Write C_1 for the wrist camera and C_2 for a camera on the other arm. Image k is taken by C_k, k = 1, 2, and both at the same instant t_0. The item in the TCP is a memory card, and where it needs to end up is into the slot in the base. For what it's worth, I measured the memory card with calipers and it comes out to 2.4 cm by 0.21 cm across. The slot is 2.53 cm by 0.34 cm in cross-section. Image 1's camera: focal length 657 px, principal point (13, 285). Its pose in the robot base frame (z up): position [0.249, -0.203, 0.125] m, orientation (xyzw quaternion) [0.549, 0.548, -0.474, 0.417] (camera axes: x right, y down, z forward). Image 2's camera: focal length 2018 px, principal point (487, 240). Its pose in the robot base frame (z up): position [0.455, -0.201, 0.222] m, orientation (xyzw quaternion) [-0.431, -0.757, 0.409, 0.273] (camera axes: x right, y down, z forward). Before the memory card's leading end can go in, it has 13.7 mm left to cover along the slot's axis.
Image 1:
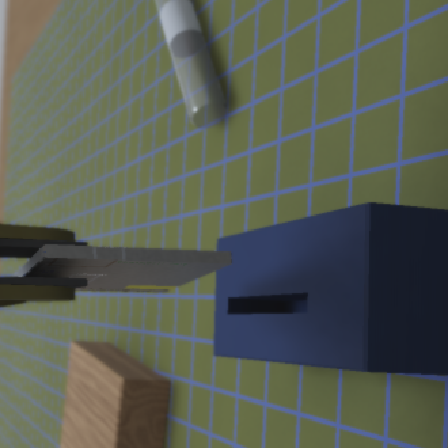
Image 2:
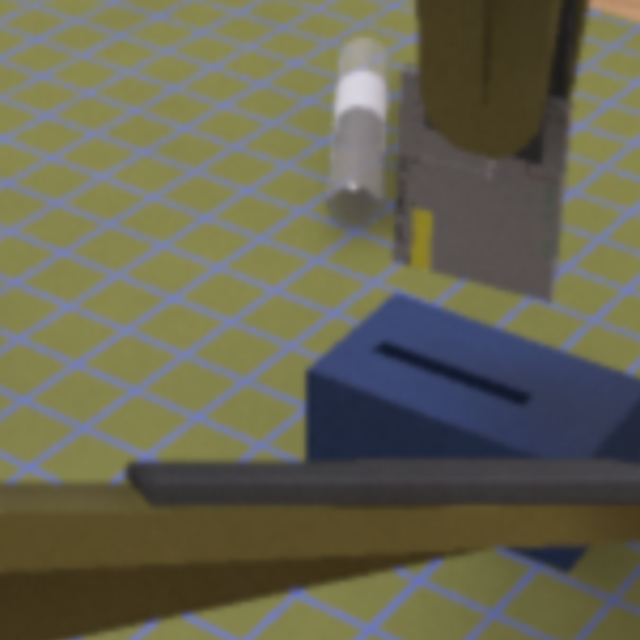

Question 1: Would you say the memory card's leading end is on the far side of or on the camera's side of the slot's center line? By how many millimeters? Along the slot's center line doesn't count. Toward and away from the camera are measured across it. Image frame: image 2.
4.3 mm to the far side

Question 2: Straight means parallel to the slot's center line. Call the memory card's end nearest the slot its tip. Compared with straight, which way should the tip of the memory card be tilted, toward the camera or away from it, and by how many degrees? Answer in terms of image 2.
Toward the camera, 3°

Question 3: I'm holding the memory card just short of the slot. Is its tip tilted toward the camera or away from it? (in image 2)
Away from the camera.

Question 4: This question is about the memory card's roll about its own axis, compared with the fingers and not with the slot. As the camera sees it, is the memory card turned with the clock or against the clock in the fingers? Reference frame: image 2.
against

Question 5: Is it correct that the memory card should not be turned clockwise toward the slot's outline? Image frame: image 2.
No

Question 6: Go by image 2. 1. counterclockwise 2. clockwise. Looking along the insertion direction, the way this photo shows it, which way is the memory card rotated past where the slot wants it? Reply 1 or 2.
1

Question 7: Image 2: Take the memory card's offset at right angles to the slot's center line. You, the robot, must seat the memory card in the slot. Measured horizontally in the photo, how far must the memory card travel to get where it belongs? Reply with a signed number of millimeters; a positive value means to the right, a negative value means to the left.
-2.2 mm

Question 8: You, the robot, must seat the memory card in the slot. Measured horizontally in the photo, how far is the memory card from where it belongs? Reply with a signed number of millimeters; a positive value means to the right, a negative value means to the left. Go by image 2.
+2.2 mm
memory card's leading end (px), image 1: (196, 273)
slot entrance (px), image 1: (263, 304)
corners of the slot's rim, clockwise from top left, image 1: (228, 297), (307, 292), (307, 313), (227, 314)
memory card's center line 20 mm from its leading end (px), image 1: (91, 270)
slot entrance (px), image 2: (451, 372)
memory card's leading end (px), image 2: (472, 279)
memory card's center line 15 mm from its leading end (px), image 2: (479, 191)
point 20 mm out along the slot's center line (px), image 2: (458, 256)
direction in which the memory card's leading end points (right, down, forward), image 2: [-0.06, 0.83, 0.56]
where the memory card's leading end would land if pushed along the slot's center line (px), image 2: (467, 357)
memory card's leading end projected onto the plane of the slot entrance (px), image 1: (264, 278)
